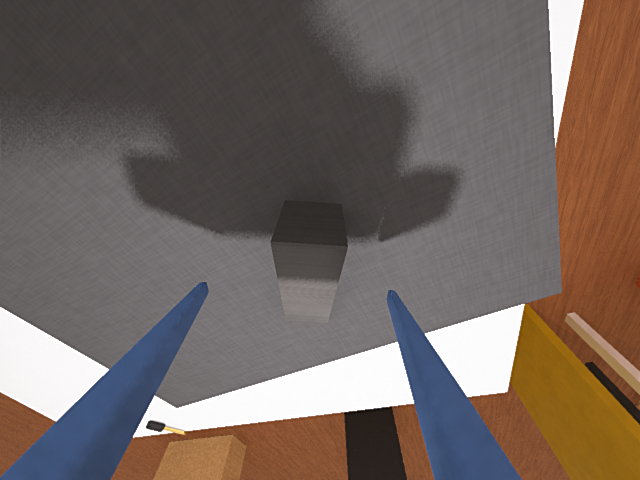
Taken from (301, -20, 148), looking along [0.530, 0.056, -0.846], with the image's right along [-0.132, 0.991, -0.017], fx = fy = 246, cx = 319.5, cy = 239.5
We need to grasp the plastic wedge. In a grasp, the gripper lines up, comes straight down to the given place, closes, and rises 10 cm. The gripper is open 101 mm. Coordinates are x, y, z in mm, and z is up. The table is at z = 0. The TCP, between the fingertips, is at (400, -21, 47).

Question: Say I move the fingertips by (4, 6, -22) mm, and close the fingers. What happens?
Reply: It's held firmly, and lifts cleanly.
